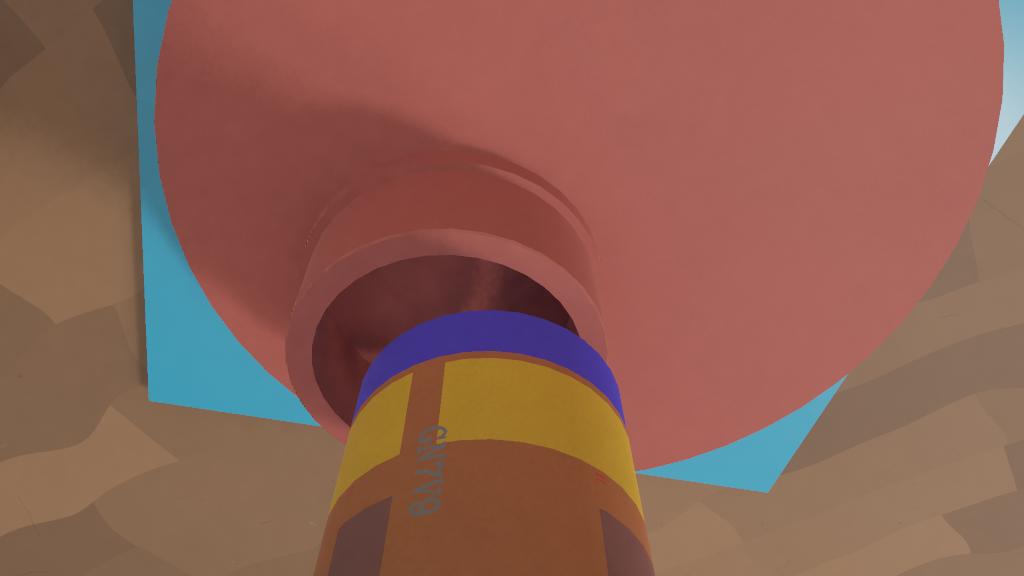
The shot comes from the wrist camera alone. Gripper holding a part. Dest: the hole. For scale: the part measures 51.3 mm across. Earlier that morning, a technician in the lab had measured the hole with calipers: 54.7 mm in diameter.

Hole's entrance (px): (448, 368)
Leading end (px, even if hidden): (490, 410)
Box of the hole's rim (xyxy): [311, 255, 582, 459]
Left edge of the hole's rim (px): (312, 365)
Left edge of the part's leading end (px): (370, 406)
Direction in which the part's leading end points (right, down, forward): [-0.01, -0.54, 0.84]

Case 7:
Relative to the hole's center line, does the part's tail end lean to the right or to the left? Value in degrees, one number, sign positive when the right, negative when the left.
-1

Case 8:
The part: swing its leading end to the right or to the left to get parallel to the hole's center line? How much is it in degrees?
1° left

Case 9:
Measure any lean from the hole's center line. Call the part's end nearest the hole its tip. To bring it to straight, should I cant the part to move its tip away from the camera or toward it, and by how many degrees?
Tip toward the camera, 2°

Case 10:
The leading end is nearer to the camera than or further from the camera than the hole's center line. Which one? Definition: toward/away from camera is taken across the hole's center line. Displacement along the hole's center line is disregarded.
Further

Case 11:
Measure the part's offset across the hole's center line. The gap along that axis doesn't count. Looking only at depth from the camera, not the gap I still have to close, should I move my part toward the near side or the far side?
Toward the near side.
